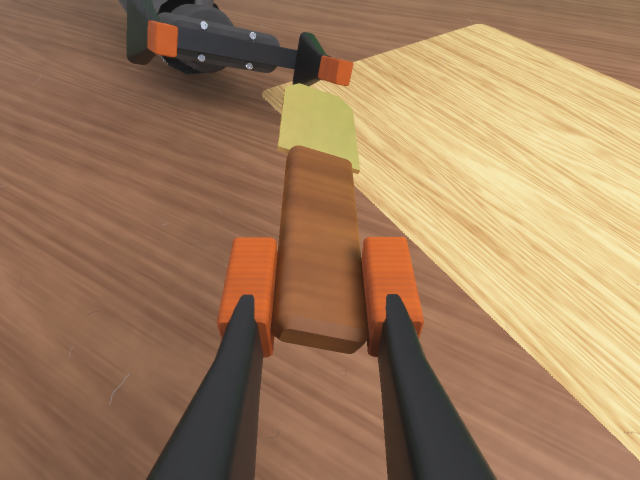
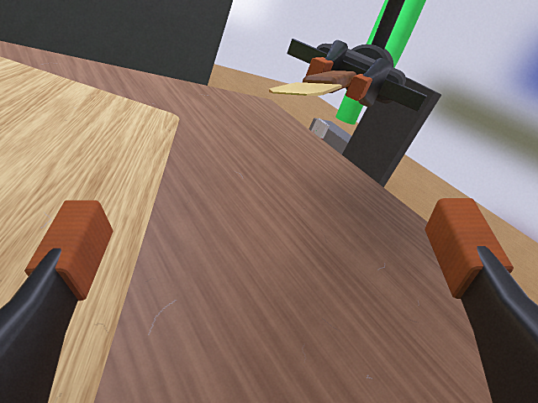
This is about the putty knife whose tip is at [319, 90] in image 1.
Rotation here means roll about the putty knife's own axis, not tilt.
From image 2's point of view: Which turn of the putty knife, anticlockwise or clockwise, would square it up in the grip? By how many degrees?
clockwise, 20°
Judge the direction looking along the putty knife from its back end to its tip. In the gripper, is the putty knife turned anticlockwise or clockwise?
clockwise
